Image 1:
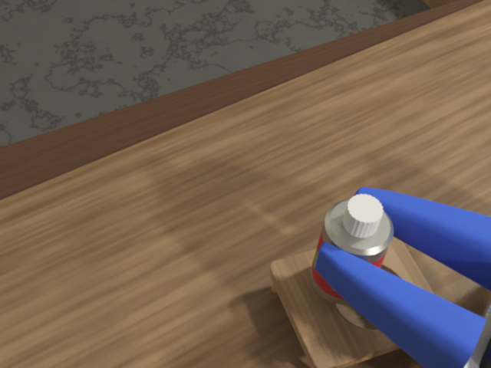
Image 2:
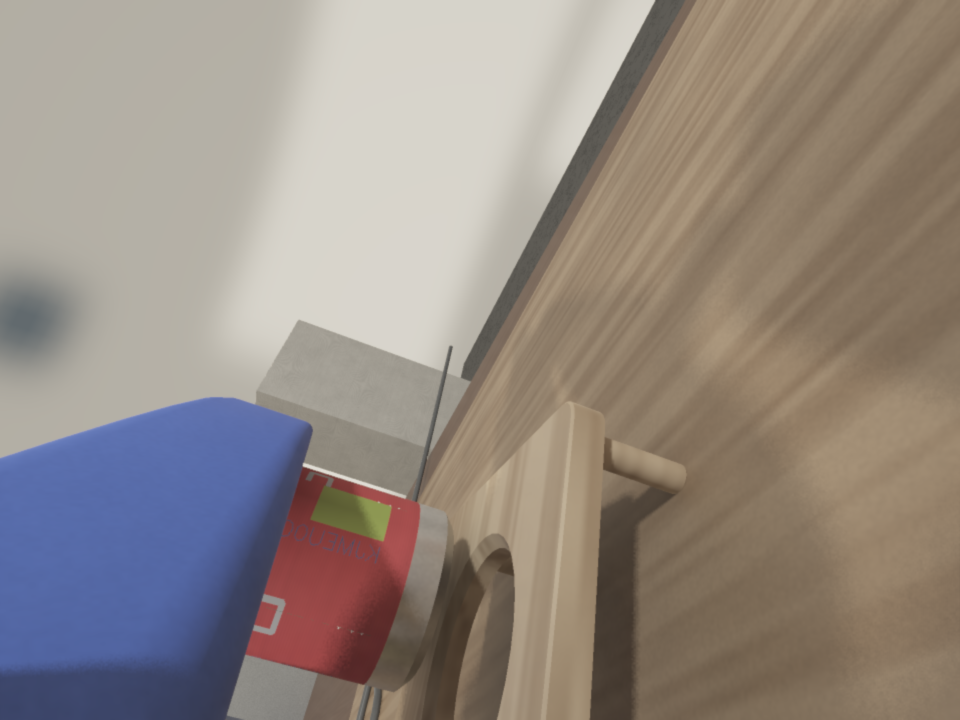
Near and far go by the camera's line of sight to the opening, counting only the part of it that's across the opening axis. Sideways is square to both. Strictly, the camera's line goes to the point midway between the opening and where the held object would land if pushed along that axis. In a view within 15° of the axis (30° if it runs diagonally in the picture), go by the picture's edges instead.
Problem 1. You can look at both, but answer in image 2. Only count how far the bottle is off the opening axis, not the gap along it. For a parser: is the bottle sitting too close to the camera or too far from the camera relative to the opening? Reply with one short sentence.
It is too far from the camera.
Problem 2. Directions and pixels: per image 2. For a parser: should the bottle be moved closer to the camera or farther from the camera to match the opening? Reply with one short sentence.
It should be moved closer to the camera.
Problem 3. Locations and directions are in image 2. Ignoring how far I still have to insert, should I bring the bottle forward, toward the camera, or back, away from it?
I should bring it forward.
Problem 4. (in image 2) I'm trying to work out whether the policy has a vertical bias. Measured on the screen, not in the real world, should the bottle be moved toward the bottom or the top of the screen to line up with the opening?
Bottom
